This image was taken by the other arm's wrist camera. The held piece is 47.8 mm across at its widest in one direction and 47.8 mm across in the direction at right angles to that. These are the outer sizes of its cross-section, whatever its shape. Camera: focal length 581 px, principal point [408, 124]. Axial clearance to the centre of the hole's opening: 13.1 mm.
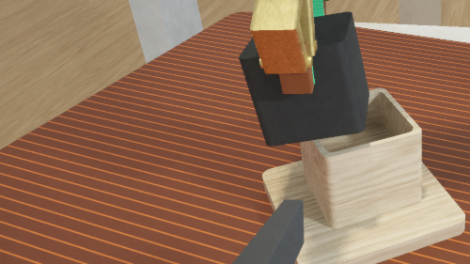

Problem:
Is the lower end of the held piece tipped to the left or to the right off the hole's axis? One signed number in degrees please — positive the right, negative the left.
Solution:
8
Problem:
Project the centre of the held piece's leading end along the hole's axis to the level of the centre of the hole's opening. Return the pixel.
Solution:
[323, 139]
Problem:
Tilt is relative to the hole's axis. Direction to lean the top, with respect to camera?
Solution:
Toward the camera.
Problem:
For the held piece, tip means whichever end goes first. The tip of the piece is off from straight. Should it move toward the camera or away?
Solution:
away
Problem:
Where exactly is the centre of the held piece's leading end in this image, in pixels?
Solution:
[320, 117]
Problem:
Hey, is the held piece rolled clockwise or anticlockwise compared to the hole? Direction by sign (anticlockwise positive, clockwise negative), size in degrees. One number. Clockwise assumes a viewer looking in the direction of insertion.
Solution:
-24
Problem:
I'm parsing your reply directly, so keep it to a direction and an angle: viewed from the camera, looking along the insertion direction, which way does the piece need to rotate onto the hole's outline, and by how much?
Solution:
counterclockwise 24°
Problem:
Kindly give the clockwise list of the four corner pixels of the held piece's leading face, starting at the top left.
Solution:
[282, 104], [370, 90], [365, 132], [264, 147]
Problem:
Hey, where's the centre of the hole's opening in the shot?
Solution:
[356, 119]
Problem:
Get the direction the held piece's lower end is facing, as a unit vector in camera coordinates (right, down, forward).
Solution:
[0.16, 0.88, 0.45]
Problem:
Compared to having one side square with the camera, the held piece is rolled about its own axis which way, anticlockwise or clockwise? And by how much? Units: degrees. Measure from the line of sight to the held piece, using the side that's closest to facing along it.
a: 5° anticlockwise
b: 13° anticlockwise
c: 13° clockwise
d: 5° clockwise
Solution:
c
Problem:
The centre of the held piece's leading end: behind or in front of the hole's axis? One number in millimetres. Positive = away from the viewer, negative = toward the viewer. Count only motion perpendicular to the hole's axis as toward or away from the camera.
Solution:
-16
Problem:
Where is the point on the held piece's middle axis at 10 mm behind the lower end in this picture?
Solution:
[316, 99]
